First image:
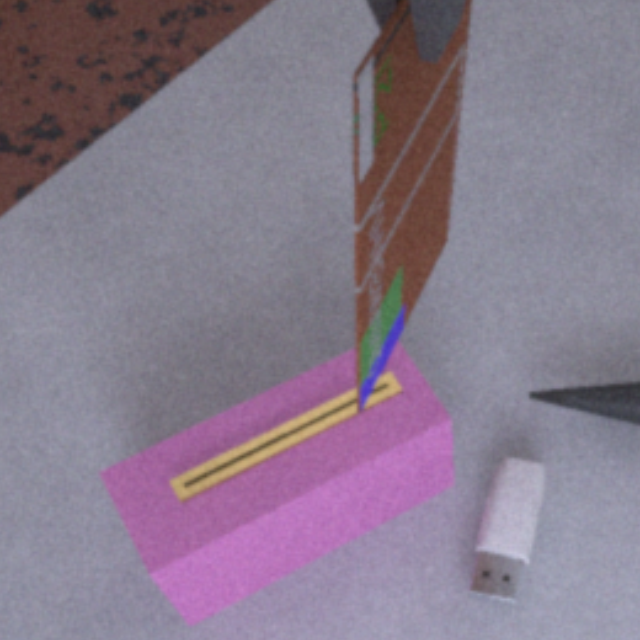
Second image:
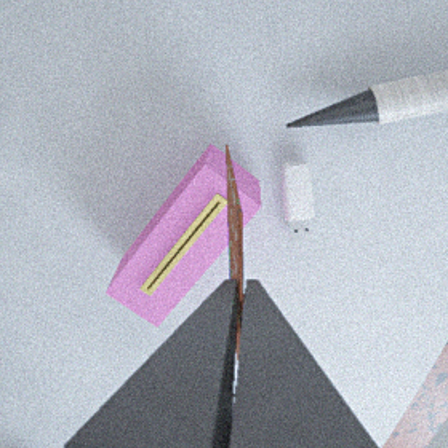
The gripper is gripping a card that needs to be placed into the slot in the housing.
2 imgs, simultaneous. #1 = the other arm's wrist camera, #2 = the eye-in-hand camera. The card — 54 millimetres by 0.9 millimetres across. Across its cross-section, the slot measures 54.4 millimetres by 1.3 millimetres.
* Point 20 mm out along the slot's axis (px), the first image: (274, 389)
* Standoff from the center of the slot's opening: 23.8 mm
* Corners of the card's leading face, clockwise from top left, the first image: (442, 243), (445, 245), (363, 409), (359, 408)
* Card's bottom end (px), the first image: (404, 322)

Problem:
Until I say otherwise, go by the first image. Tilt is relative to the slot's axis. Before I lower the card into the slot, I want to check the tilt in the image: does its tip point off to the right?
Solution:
No

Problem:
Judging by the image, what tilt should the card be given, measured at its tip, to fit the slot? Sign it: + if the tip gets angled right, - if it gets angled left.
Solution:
6°

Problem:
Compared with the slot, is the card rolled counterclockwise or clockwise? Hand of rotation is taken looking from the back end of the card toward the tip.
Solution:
Counterclockwise

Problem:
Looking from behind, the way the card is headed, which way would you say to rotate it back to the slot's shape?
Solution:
Clockwise.
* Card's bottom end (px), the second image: (228, 215)
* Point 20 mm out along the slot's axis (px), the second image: (176, 268)

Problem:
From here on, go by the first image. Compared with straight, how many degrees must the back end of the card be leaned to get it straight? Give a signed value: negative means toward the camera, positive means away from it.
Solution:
-2°

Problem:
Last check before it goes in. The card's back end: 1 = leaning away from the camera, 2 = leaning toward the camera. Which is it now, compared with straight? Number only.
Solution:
1
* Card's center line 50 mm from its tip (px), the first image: (414, 150)
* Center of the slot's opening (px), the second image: (181, 247)

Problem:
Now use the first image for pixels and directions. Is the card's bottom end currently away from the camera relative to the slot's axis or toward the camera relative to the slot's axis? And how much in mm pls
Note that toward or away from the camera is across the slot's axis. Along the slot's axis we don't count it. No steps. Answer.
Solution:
Away, 8.6 mm

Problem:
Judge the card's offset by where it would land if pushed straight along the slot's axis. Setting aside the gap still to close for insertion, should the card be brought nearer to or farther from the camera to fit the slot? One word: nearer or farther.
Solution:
nearer
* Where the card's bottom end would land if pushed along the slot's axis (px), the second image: (230, 194)
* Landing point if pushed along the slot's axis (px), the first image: (410, 379)

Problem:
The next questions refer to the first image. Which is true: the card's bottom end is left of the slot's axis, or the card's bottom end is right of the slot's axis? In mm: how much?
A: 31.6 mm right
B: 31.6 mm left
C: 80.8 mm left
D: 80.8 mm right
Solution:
A
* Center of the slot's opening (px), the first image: (288, 433)
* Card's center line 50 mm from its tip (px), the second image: (235, 267)
